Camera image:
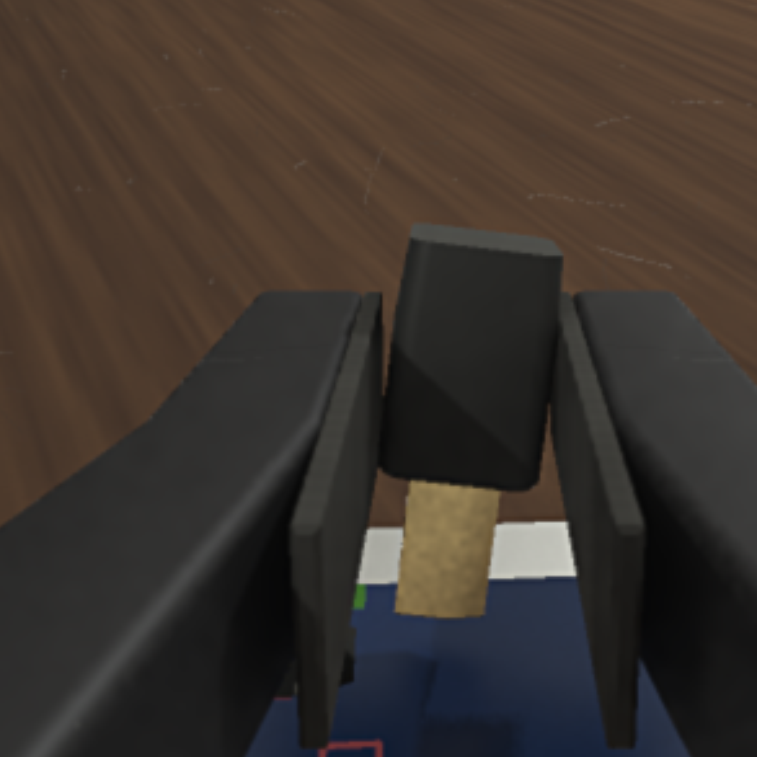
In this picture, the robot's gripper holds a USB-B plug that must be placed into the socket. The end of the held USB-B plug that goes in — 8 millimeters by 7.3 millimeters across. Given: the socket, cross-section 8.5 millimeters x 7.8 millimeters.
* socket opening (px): [309, 655]
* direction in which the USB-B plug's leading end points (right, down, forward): [-0.12, 0.98, 0.12]
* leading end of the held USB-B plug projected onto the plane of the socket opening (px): [440, 647]

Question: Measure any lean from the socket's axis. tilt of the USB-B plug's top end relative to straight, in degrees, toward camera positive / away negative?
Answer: -19.0°

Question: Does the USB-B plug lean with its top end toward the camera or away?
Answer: away

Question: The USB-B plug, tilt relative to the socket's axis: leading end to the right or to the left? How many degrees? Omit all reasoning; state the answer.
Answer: left, 9.5°

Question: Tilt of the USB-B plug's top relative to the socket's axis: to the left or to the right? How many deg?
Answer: right, 9.5°
